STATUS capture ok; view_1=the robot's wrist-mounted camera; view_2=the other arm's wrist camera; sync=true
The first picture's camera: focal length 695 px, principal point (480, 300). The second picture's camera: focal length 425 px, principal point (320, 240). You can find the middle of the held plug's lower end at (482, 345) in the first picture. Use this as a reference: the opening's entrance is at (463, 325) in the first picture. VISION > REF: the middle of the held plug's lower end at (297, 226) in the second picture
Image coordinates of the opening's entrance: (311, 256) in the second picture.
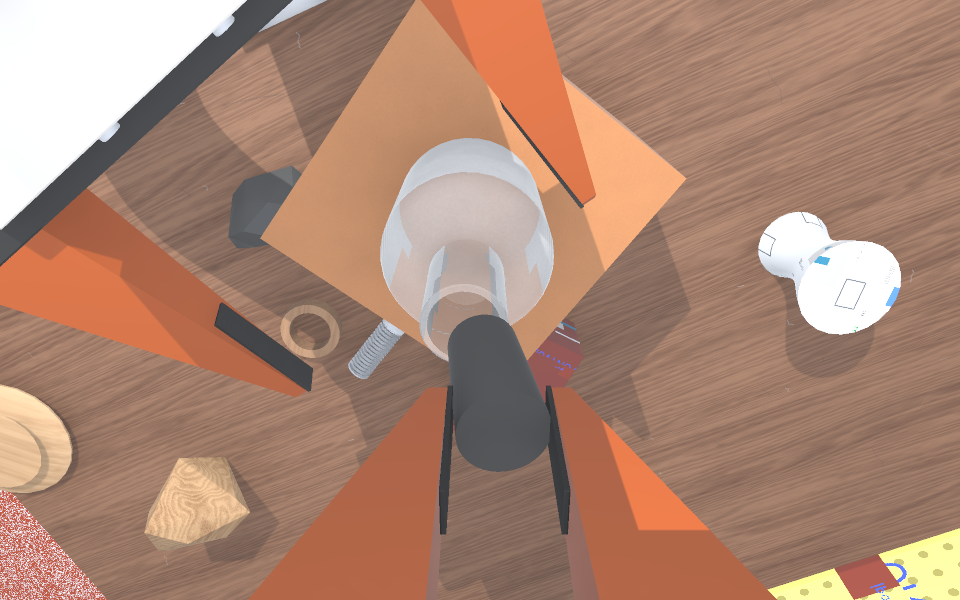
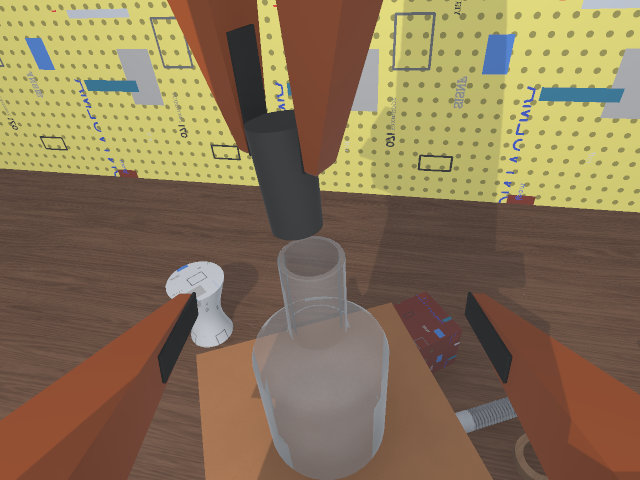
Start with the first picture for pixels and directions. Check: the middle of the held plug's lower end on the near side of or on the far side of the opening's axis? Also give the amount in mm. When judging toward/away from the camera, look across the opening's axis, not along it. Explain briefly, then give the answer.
The first picture: tip at (482, 345), opening at (463, 325)
The second picture: tip at (297, 226), opening at (311, 256)
Let g be the gap along the axis, d the offset away from the first picture's camera, and s the offset to the right in the first picture
s ≈ 4.8 mm
In the first picture it looks 4.7 mm out along the axis: 0.43 g + 0.9 d - 0.03 s = 4.7
In the second picture it looks 10.5 mm out along the axis: 0.75 g + 0.48 d + 0.45 s = 10.5
Solving: g = 11.1 mm, d = 0.1 mm
Final answer: 0.1 mm to the far side

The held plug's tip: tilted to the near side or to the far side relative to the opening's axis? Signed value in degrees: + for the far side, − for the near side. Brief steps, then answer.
Tip at (482, 345)
30 mm back along its center line: (500, 417)
If it were straight, that would be at (483, 411)
The difference has a component of 5.5 px to the far side
At about 4.12 px/mm, that's 5.5 / 4.12 = 1.3 mm
Its back end leans asin(1.3 / 30) = 2° that way, so its tip points to the near side
Final answer: -2

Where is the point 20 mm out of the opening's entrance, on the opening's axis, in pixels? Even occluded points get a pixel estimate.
(462, 362)

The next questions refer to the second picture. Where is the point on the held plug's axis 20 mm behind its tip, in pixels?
(287, 170)

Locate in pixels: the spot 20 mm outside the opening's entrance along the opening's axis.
(306, 208)

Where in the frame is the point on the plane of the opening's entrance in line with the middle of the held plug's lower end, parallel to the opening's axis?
(300, 251)

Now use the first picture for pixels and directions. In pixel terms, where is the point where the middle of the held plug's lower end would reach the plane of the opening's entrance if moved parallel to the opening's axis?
(482, 326)
